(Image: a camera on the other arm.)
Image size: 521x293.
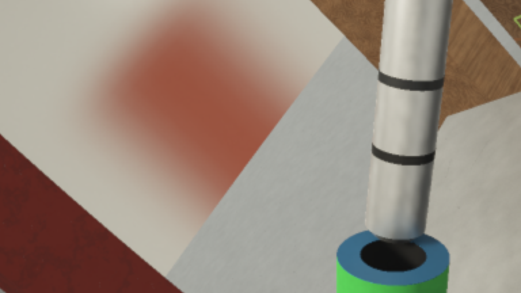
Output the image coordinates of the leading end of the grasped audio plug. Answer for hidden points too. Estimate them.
(394, 233)

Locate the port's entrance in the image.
(393, 255)

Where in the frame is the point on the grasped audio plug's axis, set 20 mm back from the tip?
(414, 46)

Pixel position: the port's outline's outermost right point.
(426, 256)

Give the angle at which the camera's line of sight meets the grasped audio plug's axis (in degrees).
63.2°

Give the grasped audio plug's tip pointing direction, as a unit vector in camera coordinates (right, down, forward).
[-0.08, 0.91, 0.41]

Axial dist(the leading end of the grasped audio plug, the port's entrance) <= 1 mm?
yes

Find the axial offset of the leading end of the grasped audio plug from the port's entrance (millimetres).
0.3 mm

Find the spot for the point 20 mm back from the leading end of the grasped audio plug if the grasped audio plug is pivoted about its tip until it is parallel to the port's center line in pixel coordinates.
(401, 47)

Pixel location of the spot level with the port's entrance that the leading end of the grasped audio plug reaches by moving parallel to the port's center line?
(394, 236)

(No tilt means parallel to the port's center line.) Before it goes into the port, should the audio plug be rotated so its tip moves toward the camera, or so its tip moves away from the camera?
It should be rotated so its tip moves away from the camera.

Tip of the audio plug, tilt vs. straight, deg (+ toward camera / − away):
1.8°

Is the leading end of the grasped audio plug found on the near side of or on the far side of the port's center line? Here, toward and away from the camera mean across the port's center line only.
far side

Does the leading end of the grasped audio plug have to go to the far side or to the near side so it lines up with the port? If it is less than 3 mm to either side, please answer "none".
near side

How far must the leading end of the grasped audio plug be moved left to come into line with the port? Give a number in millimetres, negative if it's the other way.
0.0
